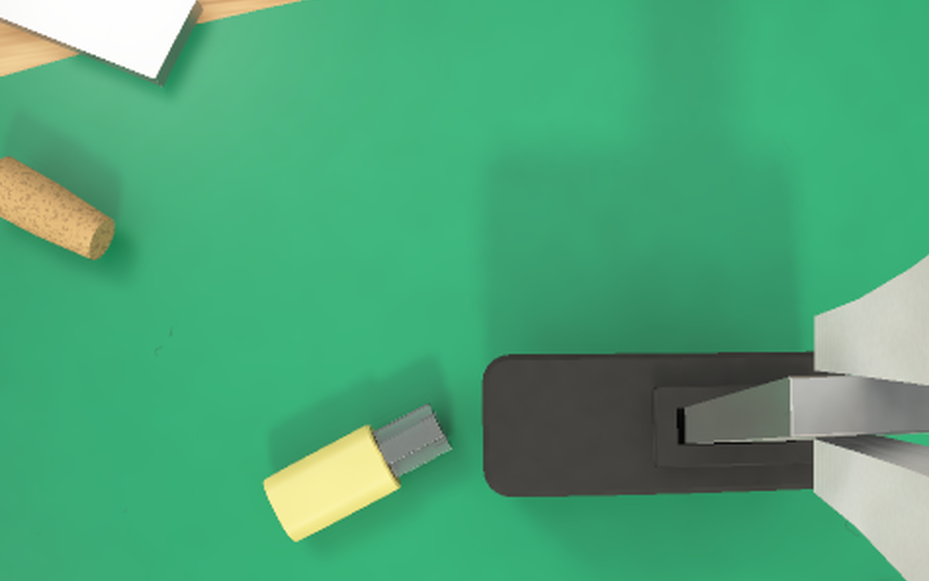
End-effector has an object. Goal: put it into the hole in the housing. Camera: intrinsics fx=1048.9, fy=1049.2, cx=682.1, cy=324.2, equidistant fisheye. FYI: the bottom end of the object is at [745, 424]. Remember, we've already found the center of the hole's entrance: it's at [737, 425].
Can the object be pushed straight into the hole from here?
Yes. It's lined up and straight, so slide it straight in.
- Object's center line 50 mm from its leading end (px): [814, 414]
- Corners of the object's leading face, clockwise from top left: [684, 407], [804, 405], [805, 440], [685, 443]
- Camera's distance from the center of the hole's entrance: 21.0 cm
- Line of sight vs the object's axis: 12°

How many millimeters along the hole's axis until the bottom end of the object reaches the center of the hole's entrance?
Can't tell exactly from nearly end-on: roughly 4 to 26 mm. A side view would help.
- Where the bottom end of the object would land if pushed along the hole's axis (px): [736, 425]
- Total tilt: 0°
